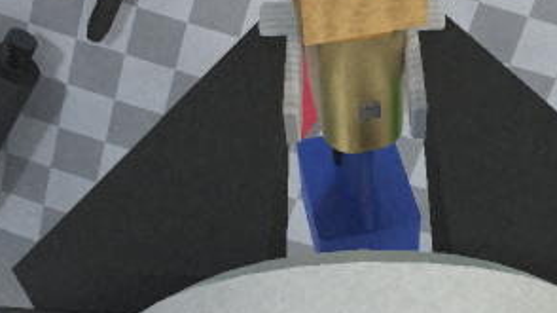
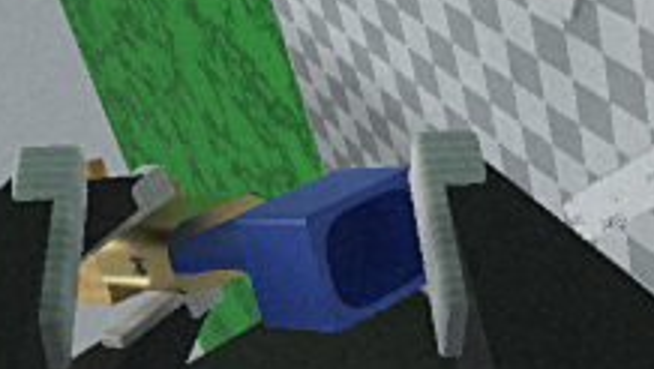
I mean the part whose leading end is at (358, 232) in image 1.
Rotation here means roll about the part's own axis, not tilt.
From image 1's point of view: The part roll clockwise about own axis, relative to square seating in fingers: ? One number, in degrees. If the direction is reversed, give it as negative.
-11
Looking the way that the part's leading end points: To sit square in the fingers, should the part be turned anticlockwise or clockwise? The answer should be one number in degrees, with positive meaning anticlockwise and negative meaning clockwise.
-11
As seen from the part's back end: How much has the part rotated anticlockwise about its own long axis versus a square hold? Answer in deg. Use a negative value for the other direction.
11
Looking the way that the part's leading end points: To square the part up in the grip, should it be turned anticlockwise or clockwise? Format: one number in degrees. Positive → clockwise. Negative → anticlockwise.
11
